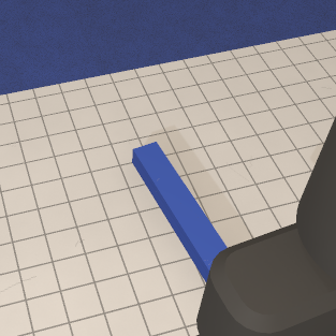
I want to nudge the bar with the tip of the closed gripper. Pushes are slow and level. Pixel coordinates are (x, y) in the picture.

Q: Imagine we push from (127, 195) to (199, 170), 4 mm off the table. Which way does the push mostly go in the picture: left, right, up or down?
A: right

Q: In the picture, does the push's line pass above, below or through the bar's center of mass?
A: Above it

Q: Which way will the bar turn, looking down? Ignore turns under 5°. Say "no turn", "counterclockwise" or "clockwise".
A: clockwise
